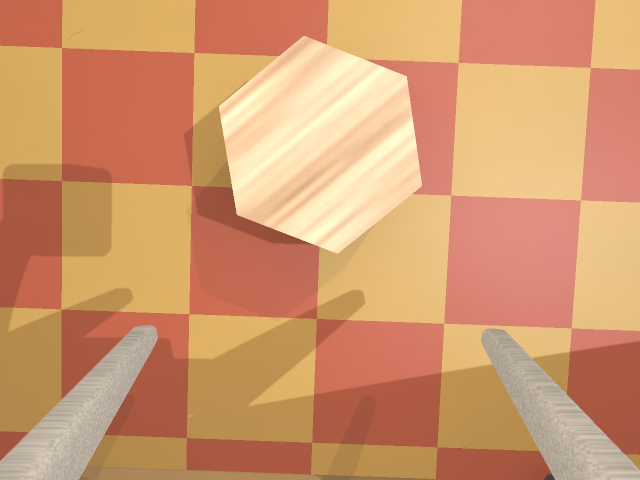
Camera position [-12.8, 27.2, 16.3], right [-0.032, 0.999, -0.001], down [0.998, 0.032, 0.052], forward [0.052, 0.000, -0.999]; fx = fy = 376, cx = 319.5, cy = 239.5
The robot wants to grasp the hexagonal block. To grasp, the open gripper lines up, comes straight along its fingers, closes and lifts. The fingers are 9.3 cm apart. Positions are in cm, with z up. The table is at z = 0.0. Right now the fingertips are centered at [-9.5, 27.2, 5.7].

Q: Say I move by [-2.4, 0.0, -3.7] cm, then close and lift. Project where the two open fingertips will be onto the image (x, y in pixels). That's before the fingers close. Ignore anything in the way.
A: [198, 242] and [442, 244]

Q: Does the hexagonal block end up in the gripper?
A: No.
